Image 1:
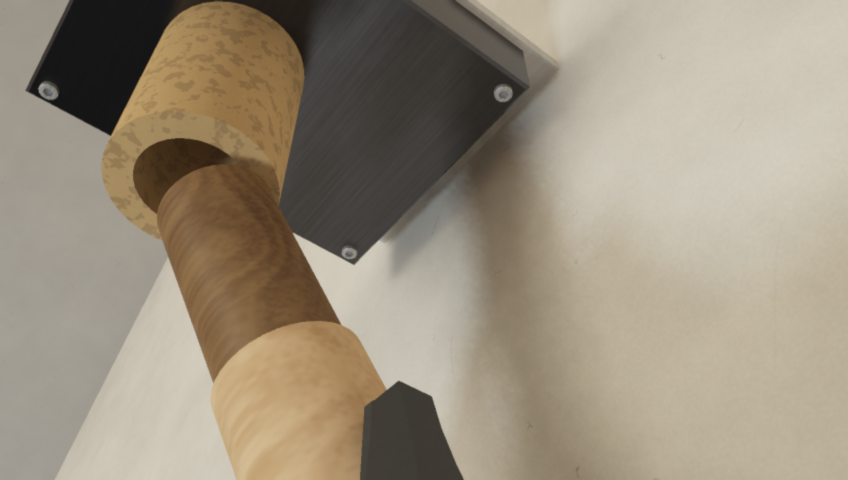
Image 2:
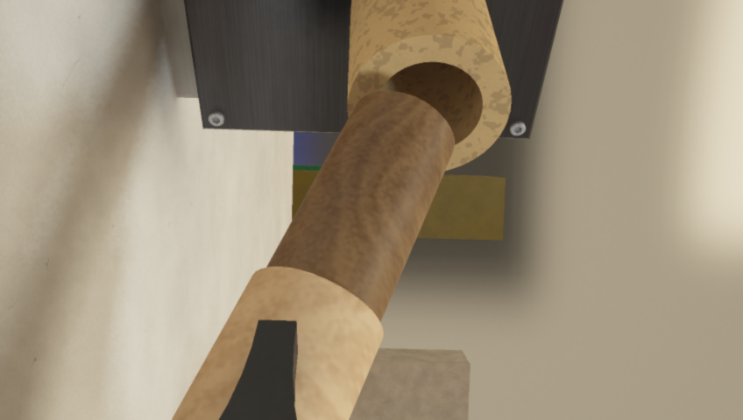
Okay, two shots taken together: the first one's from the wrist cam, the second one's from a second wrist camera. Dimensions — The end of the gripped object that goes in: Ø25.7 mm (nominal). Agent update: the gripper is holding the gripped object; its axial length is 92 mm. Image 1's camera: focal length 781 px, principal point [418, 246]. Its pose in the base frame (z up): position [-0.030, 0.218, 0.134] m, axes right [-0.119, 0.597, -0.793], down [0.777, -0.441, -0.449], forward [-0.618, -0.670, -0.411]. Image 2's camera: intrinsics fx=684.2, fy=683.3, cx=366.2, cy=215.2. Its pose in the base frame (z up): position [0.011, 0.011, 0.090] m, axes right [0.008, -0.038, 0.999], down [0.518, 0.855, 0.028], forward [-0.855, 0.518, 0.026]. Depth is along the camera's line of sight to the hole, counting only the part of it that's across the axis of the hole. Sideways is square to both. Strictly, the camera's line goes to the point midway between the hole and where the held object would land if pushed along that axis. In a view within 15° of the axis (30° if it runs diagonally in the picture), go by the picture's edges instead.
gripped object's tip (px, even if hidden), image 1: [213, 206]
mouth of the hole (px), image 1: [191, 185]
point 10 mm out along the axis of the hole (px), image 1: [182, 214]
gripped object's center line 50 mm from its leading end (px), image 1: [285, 369]
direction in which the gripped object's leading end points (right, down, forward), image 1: [-0.43, -0.63, 0.64]
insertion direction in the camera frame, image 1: [0.00, -0.68, 0.74]
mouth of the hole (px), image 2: [428, 109]
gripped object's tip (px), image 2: [405, 125]
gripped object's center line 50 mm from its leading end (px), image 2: [321, 299]
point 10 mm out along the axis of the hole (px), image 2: [431, 133]
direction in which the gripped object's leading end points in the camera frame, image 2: [0.37, -0.77, 0.51]
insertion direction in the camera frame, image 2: [0.00, -0.68, 0.74]
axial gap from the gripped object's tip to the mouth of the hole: 4.9 mm
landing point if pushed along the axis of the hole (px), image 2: [405, 114]
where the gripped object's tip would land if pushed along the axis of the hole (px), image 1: [217, 193]
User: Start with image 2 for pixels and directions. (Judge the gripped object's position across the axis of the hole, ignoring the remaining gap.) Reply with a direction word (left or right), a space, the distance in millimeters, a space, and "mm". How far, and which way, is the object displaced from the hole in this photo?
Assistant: left 5.9 mm
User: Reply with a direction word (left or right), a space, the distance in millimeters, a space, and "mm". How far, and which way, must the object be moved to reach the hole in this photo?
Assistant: right 5.9 mm
